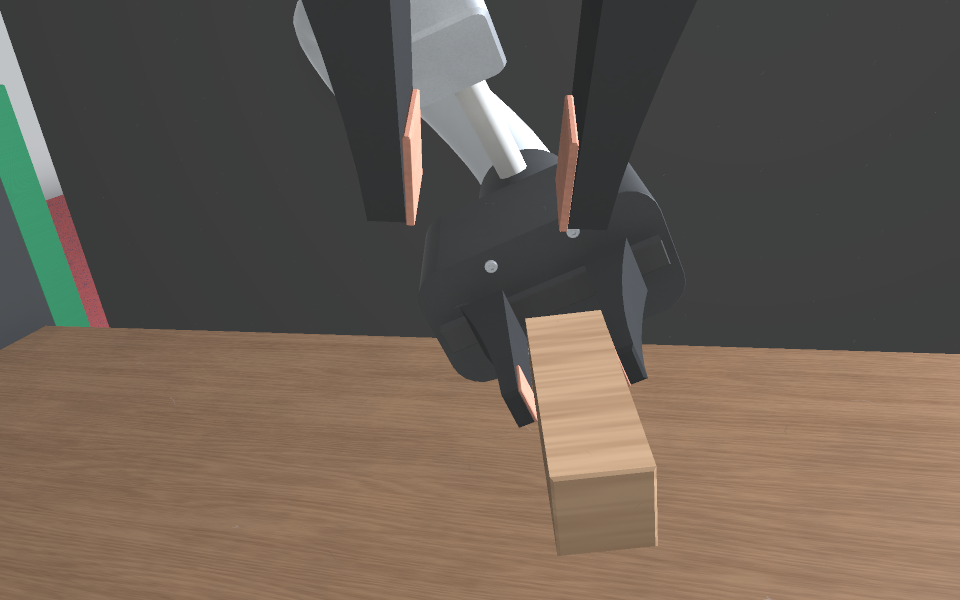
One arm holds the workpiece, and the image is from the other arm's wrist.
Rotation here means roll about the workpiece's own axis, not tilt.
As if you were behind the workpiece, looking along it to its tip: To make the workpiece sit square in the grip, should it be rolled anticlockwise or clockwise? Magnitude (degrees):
Clockwise, 18.0°
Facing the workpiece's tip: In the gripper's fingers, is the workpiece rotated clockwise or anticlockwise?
Clockwise
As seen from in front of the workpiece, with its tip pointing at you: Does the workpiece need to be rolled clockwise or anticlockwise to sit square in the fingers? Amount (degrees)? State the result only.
Anticlockwise, 18.0°
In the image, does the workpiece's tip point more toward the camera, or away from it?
Toward
